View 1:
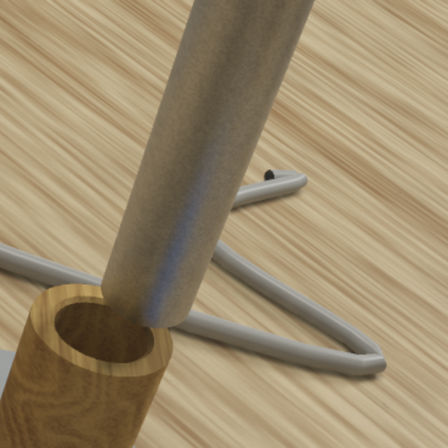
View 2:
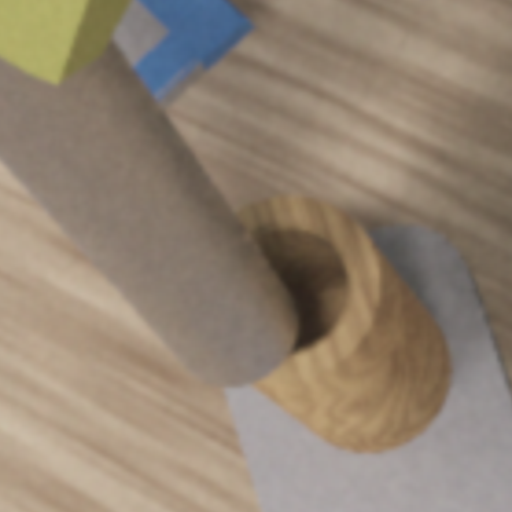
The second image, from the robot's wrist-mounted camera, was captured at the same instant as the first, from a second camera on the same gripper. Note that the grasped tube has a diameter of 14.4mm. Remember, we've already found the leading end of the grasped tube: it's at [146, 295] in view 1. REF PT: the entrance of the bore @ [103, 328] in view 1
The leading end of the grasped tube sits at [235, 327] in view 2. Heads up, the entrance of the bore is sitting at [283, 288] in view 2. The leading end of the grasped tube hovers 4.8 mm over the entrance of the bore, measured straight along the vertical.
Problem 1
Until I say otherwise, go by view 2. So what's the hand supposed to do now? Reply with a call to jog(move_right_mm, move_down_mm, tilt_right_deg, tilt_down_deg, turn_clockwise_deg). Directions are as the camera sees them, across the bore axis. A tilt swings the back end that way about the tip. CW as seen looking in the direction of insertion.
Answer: jog(4.4, -5.6, -1, 7, 0)
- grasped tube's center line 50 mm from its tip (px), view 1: [247, 18]
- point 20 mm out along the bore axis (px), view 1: [143, 223]
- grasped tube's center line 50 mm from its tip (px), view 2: [73, 121]
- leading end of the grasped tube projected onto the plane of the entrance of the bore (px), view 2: [247, 338]
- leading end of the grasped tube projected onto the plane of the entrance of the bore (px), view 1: [136, 319]

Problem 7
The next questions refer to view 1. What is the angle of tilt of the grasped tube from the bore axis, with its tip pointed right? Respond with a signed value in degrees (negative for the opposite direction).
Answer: 1
